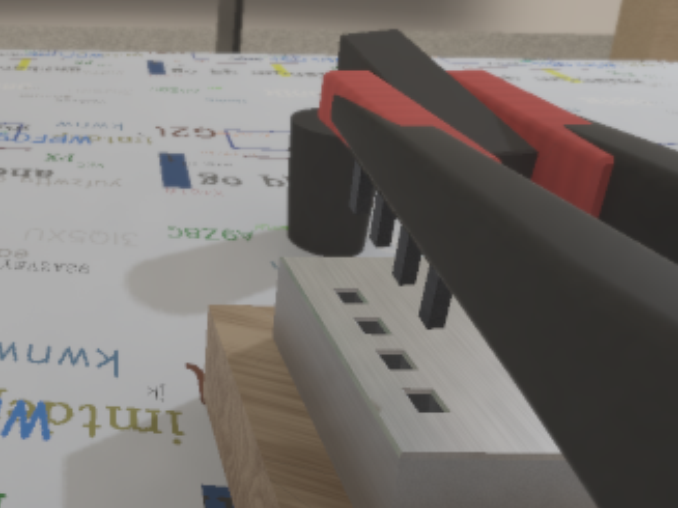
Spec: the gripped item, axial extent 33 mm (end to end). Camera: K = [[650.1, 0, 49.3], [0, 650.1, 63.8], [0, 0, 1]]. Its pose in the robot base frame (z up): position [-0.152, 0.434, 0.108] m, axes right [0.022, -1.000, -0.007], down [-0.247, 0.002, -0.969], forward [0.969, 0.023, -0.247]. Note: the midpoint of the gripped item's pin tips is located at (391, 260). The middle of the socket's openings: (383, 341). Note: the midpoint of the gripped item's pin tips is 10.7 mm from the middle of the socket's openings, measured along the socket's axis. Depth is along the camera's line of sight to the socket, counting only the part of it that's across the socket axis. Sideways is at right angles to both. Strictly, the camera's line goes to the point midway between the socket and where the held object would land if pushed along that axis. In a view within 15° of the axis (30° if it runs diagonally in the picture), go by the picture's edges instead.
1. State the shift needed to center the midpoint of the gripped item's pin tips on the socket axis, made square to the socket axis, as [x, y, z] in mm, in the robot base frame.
[-5.7, 2.6, 0.0]
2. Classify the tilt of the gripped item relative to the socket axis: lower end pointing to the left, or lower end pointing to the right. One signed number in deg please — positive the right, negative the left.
-2
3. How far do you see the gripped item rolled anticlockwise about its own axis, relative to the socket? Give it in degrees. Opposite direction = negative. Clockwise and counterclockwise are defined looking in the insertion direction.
1
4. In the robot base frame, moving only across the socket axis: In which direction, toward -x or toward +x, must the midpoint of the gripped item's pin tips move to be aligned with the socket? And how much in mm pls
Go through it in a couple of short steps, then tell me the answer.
Move to the right ≈ 0.5 mm, along [-0.49, -0.87, 0.00]
Move away from the viewer ≈ -6.2 mm, along [0.87, -0.49, 0.00]
x: 0.5 × -0.49 + -6.2 × 0.87 = -5.6 mm
=> -x, 5.6 mm
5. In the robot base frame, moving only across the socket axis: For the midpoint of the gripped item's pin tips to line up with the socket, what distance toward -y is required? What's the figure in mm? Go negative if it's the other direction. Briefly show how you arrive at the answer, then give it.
Move to the right ≈ 0.5 mm, along [-0.49, -0.87, 0.00]
Move away from the viewer ≈ -6.2 mm, along [0.87, -0.49, 0.00]
y: 0.5 × -0.87 + -6.2 × -0.49 = 2.6 mm
=> -2.6
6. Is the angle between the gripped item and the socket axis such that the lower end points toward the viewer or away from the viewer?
Away
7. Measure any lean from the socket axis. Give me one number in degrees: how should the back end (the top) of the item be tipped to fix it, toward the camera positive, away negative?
-15°
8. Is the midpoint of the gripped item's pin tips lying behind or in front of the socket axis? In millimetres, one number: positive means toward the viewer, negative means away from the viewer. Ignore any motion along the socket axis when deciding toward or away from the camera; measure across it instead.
-6.2
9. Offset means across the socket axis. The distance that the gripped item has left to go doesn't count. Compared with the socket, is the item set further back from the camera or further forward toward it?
Further back
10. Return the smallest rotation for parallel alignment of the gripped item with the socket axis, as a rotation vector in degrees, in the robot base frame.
[6, 14, 0]
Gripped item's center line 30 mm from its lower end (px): (420, 98)
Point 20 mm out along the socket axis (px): (400, 224)
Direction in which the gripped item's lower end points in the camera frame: [0.11, 0.88, 0.47]
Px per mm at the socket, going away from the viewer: 3.8
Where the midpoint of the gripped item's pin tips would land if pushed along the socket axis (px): (383, 319)
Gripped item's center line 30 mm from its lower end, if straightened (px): (416, 77)
